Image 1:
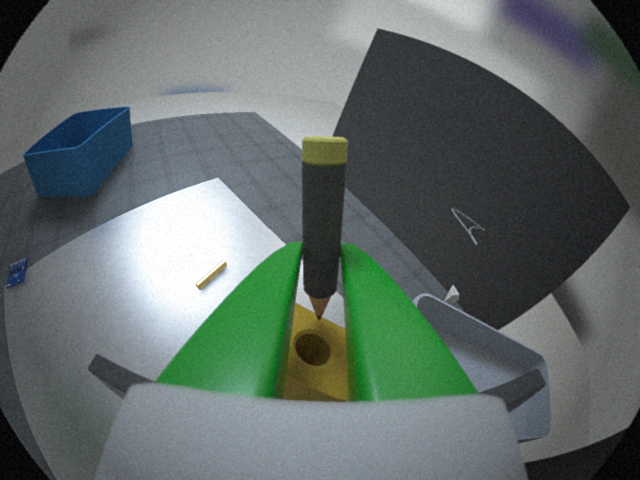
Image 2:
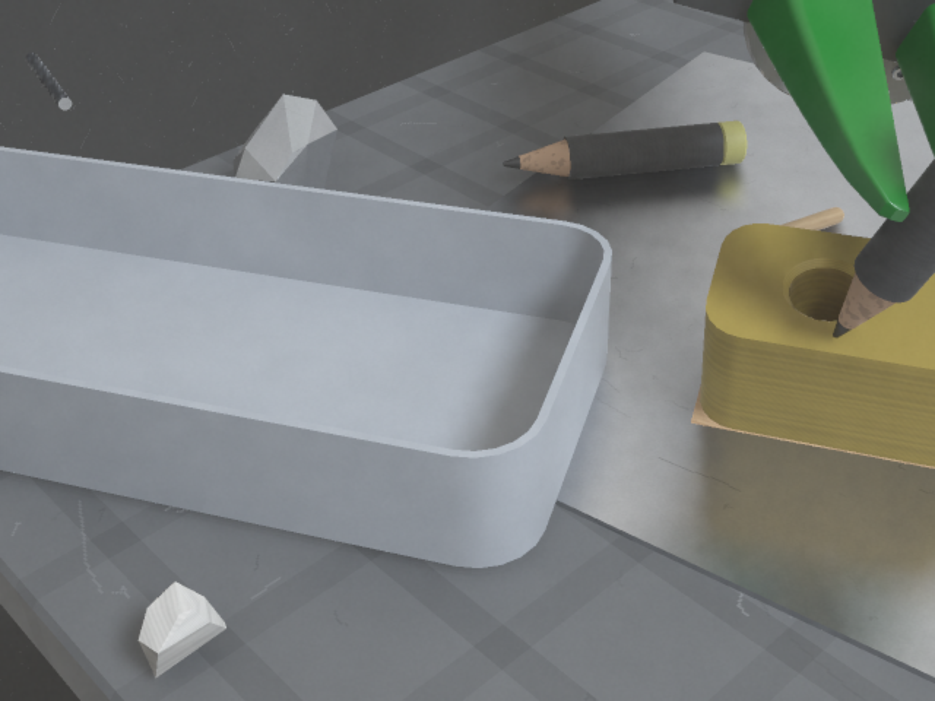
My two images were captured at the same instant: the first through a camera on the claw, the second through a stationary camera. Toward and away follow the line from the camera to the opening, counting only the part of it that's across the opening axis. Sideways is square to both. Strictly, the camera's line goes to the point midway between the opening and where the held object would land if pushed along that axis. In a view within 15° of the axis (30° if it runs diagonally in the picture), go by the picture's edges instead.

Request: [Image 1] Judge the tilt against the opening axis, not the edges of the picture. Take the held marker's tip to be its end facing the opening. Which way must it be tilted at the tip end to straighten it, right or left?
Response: left
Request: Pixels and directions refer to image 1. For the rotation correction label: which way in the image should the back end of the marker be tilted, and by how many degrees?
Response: Right, 20°
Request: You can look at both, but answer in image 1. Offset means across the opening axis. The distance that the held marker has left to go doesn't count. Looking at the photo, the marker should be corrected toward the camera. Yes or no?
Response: Yes
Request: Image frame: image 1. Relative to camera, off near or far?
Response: Far
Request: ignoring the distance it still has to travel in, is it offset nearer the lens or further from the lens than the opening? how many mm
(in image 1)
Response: further from the lens, 17.3 mm
